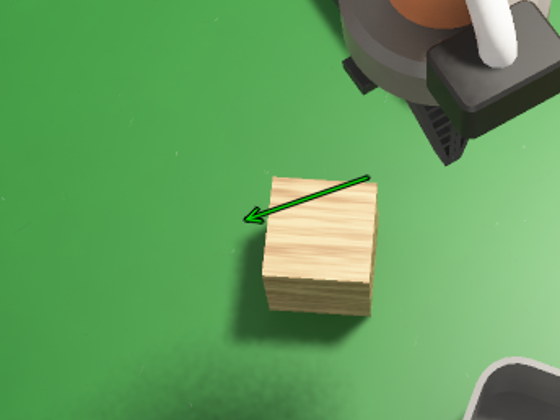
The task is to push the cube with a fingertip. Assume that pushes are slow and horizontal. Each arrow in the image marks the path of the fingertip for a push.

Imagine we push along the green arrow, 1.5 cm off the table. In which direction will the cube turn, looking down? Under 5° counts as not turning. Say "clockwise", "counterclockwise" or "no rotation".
counterclockwise

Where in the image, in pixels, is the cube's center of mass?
(322, 247)
